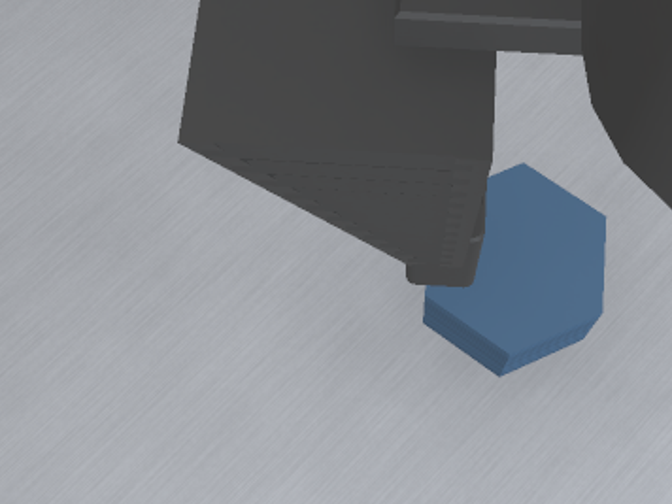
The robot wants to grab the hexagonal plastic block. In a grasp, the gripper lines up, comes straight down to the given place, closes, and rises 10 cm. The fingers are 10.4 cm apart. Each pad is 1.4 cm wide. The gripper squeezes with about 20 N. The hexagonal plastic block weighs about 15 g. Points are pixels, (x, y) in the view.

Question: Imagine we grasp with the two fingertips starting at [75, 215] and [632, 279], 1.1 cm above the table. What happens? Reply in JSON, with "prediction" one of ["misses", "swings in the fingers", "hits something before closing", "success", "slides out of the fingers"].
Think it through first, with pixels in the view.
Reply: Way in: clear.
The fingers overlap it by 1.0 cm from their tips.
Width at the pads: 3.0 cm
Once gripped, the pads press on it head-on.
Weight: about 15 g
Center of mass: [511, 271], 0.1 cm horizontally from the middle of where it's gripped
The pads can hold that.
Answer: {"prediction": "success"}
